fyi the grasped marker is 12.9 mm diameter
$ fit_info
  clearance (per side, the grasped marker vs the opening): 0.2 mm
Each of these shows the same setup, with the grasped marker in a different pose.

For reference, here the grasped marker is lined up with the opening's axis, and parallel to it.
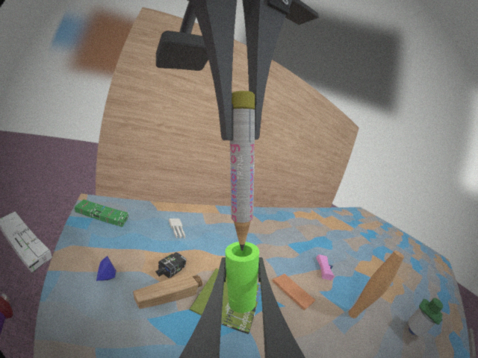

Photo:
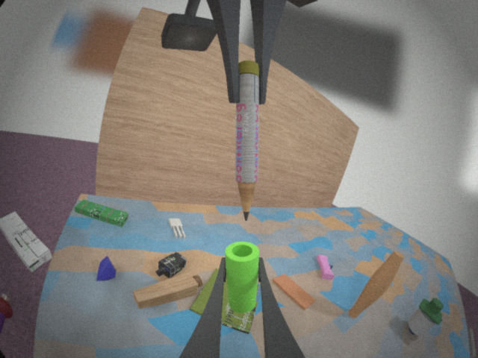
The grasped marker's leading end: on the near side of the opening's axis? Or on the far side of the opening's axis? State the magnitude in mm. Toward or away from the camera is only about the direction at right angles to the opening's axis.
Far side, 1.5 mm

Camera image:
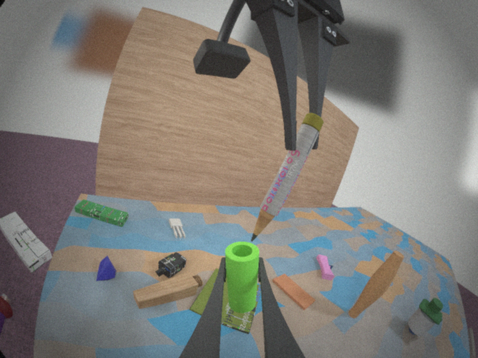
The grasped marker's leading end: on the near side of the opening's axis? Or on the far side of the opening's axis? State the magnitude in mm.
Far side, 9.0 mm

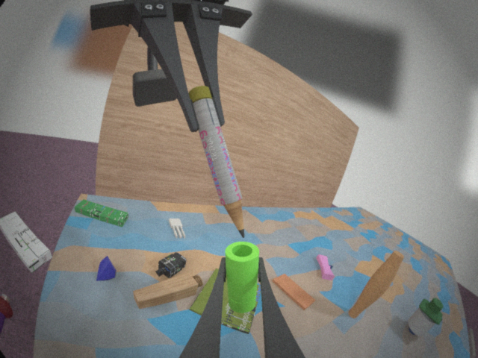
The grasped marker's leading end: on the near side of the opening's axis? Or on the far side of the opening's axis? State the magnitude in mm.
Near side, 1.4 mm

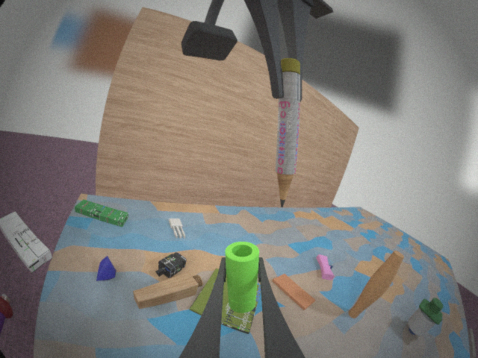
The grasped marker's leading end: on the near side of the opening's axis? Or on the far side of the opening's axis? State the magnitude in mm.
Far side, 16.9 mm
